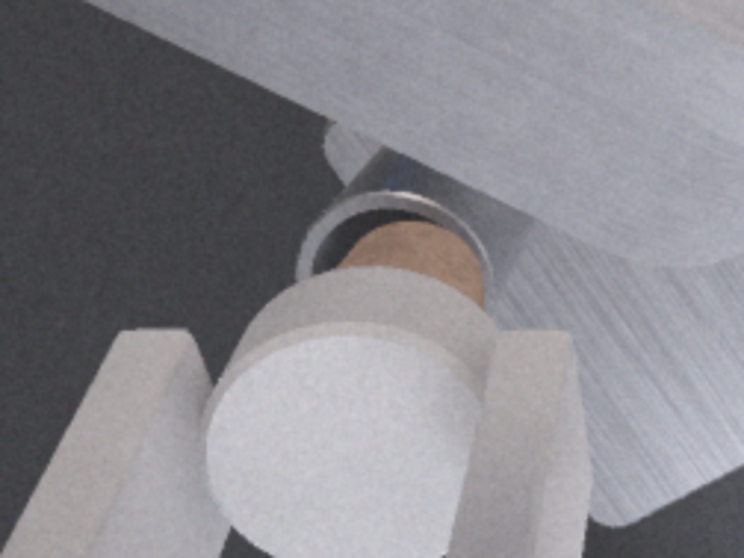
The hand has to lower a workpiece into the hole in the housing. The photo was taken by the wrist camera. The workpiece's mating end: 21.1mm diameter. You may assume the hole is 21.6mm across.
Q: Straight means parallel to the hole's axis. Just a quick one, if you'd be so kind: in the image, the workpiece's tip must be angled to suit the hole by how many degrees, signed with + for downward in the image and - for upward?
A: +3°
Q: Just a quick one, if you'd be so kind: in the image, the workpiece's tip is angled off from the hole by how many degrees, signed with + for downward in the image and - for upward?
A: -3°
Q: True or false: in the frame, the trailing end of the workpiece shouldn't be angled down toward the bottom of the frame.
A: True
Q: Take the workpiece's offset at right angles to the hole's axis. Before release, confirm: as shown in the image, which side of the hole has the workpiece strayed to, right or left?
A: Right
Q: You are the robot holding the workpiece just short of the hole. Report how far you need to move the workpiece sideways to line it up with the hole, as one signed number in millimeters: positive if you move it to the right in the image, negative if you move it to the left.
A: -5 mm
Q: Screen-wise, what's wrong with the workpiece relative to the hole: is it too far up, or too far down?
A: It's too far up on the screen.
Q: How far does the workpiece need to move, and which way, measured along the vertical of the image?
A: 5 mm toward the bottom
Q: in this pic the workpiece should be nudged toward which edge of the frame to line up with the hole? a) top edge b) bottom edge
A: b
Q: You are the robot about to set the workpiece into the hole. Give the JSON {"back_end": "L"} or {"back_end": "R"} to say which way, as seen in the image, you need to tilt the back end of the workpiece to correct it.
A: {"back_end": "L"}
